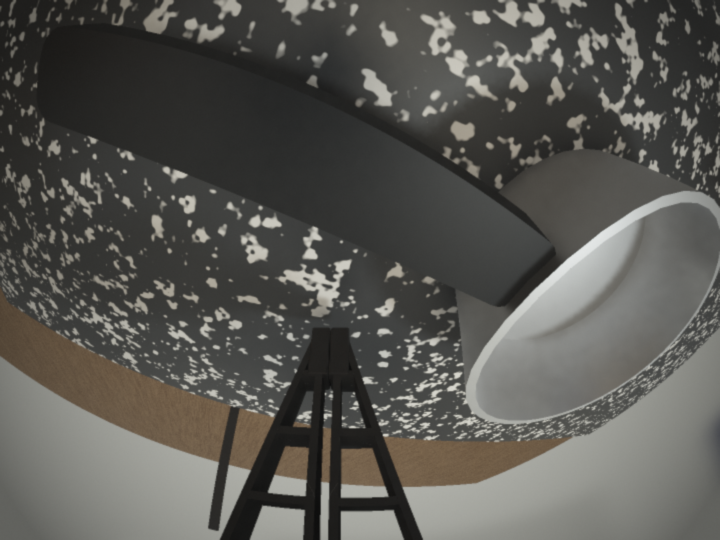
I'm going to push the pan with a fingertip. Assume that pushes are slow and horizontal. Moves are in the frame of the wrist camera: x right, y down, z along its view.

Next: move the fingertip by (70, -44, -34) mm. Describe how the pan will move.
It slides, and turns clockwise by about 25° (seen from above).
